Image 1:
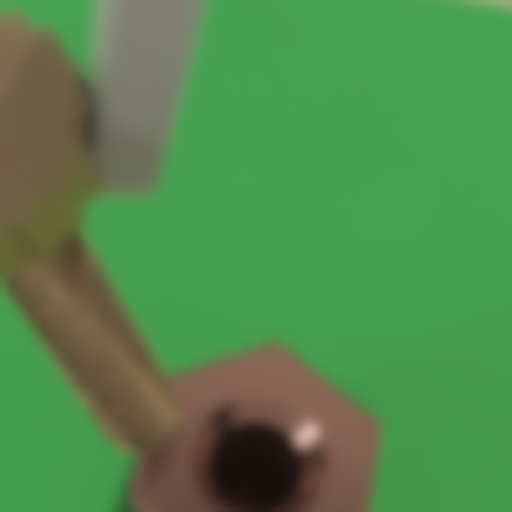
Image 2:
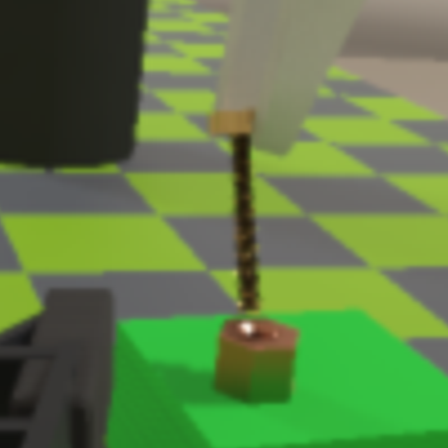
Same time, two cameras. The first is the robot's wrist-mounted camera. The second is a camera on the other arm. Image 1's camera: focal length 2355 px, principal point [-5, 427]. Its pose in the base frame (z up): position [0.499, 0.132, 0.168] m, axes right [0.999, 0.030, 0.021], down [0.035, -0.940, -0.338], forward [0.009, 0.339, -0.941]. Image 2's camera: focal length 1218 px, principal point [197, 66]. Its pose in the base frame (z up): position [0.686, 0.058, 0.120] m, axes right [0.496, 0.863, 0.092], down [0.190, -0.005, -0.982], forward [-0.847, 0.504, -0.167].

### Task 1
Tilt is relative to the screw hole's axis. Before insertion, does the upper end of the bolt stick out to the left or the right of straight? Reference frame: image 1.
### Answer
left
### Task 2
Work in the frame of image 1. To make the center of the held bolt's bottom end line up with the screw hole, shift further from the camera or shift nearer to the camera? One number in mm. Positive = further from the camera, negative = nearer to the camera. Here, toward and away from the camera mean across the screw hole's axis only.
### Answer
0
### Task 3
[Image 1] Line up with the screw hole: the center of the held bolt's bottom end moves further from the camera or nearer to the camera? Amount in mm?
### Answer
0 mm
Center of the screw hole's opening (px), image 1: [258, 460]
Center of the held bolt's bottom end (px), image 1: [142, 416]
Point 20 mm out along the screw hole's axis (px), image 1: [308, 332]
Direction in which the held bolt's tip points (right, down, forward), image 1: [0.28, 0.34, 0.90]
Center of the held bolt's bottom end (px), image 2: [249, 311]
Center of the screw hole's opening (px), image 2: [259, 331]
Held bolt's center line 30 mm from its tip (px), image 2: [241, 150]
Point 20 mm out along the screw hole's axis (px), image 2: [271, 225]
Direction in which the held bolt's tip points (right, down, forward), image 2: [0.05, 0.99, -0.10]
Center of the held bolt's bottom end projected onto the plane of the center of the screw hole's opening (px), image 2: [249, 315]
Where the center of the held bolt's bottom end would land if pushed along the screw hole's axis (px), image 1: [141, 421]
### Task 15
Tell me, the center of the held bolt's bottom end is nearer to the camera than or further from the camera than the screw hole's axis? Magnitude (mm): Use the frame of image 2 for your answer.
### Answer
Further, 7 mm
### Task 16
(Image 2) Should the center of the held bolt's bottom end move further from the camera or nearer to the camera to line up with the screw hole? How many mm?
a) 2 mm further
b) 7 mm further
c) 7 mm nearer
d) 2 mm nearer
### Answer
c
